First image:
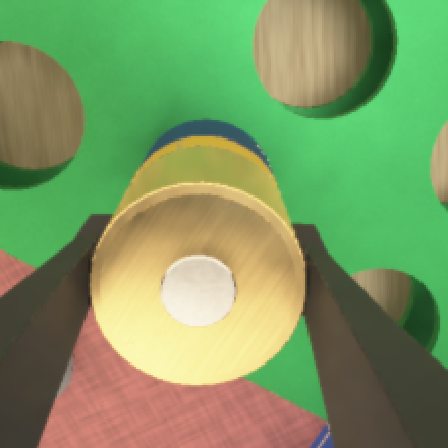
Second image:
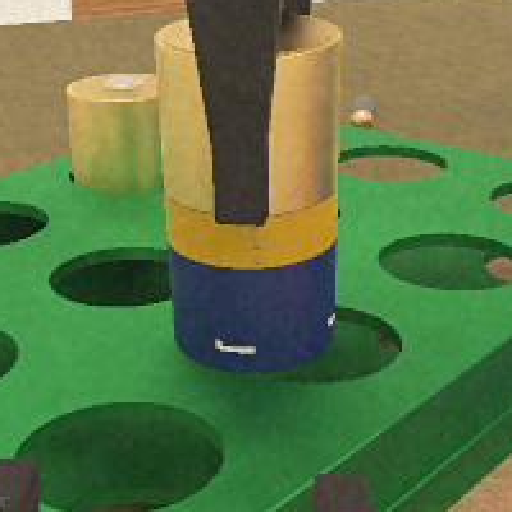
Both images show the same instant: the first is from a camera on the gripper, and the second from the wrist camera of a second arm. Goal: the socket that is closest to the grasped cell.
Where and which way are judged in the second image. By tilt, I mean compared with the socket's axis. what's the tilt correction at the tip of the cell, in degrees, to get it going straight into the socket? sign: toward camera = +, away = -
+3.2°

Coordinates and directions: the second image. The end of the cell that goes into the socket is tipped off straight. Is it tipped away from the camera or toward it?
away

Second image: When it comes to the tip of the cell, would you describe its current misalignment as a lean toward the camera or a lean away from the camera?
Away

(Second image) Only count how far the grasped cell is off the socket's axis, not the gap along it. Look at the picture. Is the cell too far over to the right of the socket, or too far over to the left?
left

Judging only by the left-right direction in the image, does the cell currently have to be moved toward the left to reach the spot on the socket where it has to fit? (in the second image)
No

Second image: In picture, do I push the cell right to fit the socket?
Yes

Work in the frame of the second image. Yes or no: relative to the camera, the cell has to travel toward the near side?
Yes
